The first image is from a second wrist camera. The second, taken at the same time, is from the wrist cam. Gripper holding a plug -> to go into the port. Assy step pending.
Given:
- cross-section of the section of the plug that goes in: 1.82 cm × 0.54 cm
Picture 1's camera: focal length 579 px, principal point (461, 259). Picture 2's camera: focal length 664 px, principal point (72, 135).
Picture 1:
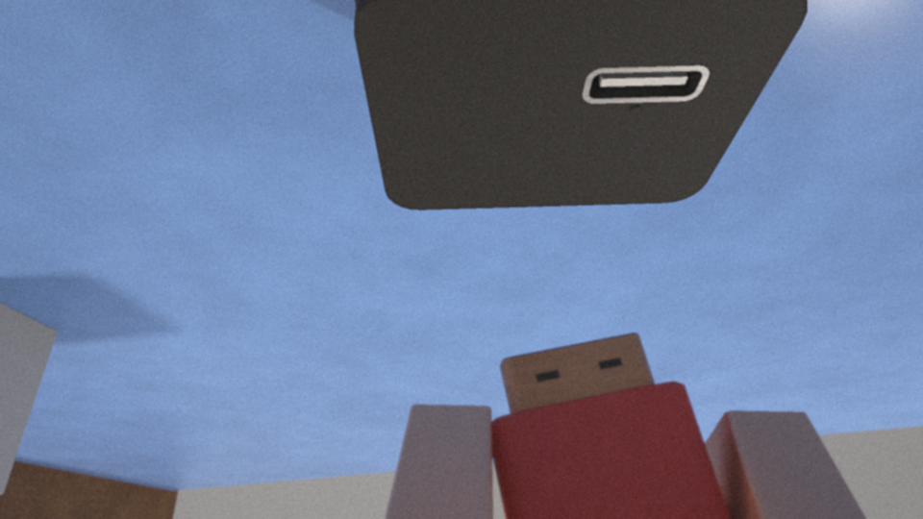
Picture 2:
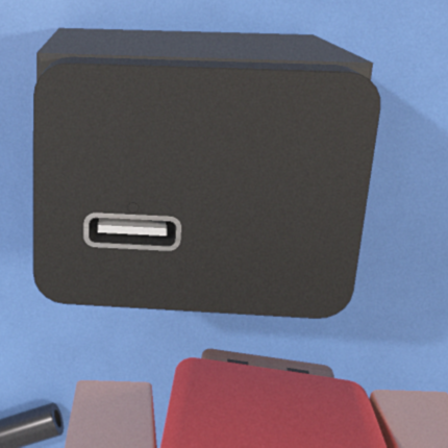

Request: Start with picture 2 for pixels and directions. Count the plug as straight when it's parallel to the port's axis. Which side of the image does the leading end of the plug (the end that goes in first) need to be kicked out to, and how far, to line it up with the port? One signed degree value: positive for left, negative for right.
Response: 8°

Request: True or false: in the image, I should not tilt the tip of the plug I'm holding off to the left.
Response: False

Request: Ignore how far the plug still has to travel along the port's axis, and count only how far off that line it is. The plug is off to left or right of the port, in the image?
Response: Right

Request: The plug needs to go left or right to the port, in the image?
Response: Left

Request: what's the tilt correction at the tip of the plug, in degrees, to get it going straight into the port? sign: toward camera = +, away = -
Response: +9°

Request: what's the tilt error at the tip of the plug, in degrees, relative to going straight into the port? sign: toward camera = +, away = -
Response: -9°

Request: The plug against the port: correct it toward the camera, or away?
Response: toward the camera

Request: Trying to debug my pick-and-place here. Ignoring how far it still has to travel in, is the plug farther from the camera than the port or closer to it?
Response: Farther
